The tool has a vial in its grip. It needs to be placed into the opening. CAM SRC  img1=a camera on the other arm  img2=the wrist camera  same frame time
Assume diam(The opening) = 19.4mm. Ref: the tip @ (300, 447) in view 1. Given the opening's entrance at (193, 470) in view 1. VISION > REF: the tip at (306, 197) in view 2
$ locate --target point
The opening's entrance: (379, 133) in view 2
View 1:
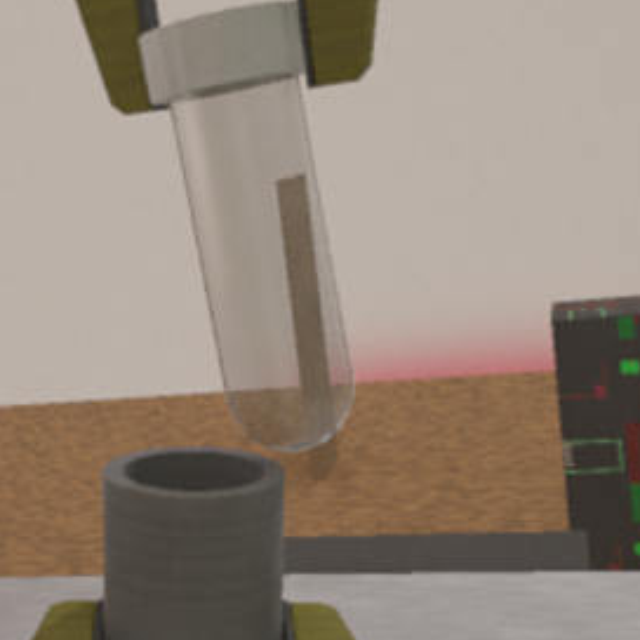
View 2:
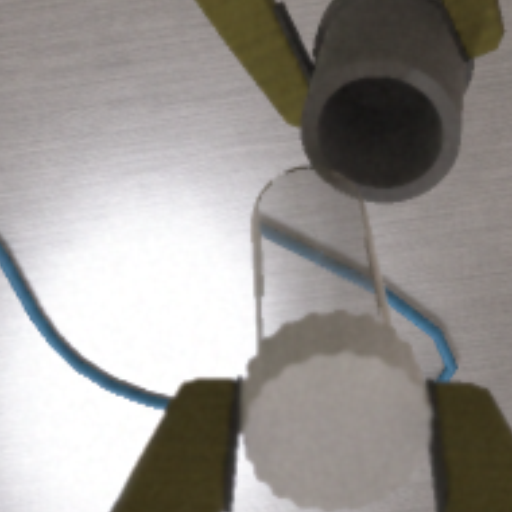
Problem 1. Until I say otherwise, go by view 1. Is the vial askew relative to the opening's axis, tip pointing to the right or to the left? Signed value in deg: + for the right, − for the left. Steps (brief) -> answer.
Tip at (300, 447)
50 mm back along its center line: (232, 87)
If it were straight, that would be at (308, 78)
The difference has a component of 75.8 px to the left
At about 7.58 px/mm, that's 75.8 / 7.58 = 10.0 mm
Its back end leans asin(10.0 / 50) = 12° that way, so its tip points to the right
So: +12
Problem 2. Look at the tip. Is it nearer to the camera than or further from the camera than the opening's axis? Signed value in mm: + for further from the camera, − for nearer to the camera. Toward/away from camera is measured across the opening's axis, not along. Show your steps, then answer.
View 1: tip at (300, 447), opening at (193, 470)
View 2: tip at (306, 197), opening at (379, 133)
Let g be the gap along the axis, d the offset away from view 1's camera, and s the offset to the right in view 1
s ≈ 14.6 mm
In view 1 it looks 3.4 mm out along the axis: 0.96 g + 0.28 d - 0.01 s = 3.4
In view 2 it looks 11.9 mm out along the axis: 0.47 g + 0.75 d + 0.46 s = 11.9
Solving: g = 2.1 mm, d = 5.6 mm
So: +5.6
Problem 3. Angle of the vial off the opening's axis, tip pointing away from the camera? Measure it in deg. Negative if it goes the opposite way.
-1
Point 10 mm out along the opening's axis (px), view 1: (194, 398)
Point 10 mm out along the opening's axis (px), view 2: (374, 165)
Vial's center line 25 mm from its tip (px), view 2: (317, 281)
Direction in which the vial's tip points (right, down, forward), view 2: [-0.07, -0.36, 0.93]
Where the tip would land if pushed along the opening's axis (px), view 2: (307, 190)
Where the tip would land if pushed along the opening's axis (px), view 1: (300, 461)
